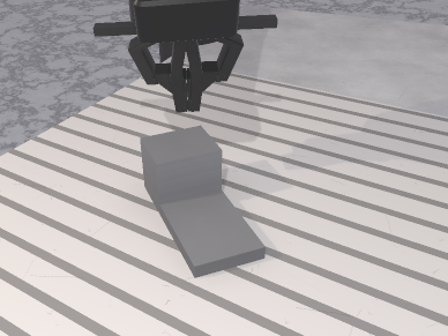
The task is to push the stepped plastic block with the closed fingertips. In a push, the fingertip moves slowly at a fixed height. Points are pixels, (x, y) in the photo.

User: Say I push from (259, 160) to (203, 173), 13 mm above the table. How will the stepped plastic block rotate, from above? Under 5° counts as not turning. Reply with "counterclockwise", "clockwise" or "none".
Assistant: counterclockwise
